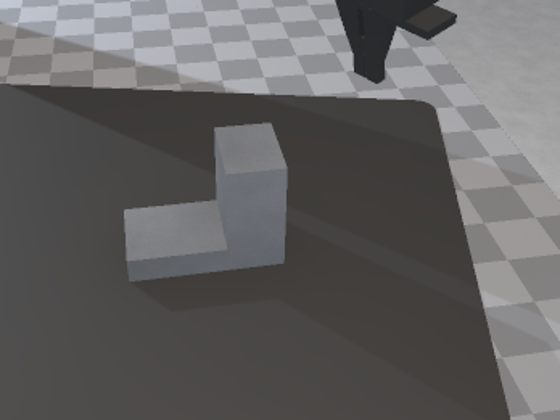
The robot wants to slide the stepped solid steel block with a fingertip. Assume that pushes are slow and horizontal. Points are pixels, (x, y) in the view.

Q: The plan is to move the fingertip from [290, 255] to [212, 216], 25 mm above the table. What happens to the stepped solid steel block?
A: It slides, and turns clockwise by about 30° (seen from above).
